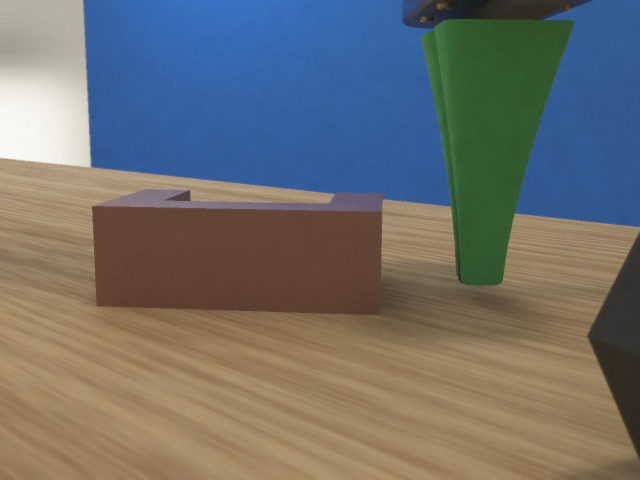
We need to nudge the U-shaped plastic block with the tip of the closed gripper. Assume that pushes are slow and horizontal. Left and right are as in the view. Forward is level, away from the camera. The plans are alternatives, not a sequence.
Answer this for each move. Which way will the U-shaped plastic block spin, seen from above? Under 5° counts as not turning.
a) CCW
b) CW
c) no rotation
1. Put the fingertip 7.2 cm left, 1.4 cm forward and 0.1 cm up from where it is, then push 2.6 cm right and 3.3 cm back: b
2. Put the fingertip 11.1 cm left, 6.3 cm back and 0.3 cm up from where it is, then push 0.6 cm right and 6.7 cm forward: b
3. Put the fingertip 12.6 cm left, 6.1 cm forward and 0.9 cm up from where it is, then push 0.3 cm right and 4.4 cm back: a
